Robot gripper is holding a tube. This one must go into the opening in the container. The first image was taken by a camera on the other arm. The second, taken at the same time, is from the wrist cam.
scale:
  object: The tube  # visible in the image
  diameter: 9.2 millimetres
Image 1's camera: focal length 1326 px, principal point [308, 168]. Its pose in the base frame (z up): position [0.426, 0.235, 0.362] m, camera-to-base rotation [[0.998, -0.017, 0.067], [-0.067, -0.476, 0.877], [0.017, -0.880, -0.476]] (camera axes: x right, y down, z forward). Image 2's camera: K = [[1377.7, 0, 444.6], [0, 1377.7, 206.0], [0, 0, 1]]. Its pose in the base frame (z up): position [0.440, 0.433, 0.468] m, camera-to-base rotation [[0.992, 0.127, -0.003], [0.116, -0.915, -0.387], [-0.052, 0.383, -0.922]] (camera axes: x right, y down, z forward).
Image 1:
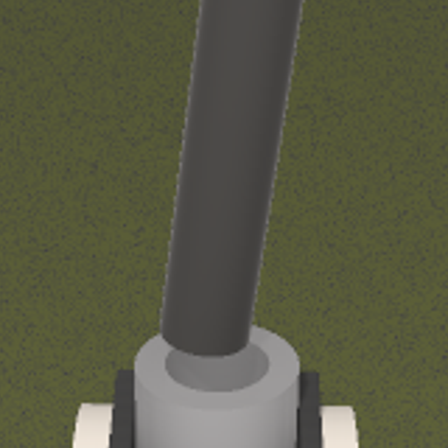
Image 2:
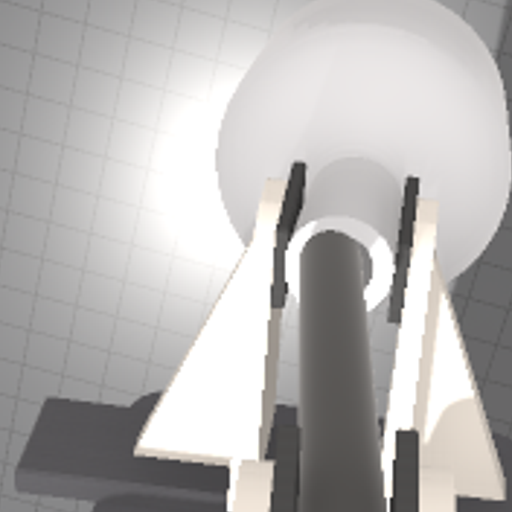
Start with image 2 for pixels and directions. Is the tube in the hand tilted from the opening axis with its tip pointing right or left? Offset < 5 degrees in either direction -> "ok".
Left

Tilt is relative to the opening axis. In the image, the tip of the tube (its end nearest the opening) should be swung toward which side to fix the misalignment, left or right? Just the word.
right

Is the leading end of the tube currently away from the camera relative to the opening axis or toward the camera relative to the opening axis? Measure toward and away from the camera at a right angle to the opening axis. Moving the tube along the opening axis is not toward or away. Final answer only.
Toward

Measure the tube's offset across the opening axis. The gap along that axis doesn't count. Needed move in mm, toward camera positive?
-1.9 mm

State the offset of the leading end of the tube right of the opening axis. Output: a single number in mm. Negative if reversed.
-1.6

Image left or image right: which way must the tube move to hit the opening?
Image right

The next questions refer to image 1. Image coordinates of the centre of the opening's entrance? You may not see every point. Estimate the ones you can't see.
[217, 363]

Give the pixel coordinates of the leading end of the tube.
[204, 331]

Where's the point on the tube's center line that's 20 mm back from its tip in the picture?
[230, 151]

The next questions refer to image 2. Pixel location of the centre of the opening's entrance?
[339, 267]

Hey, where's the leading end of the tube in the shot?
[330, 259]

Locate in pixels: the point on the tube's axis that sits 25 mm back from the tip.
[333, 330]

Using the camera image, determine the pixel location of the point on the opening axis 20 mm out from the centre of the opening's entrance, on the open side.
[326, 320]

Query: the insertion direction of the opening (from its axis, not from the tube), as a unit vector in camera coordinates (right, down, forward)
[0.02, -0.32, 0.95]

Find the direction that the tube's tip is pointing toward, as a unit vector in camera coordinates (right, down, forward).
[-0.10, -0.34, 0.94]

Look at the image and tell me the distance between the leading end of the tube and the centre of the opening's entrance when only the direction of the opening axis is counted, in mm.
2.3

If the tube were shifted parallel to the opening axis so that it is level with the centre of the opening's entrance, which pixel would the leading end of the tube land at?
[331, 253]

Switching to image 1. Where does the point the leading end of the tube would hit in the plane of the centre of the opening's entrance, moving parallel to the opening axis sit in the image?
[204, 351]

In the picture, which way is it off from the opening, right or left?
left
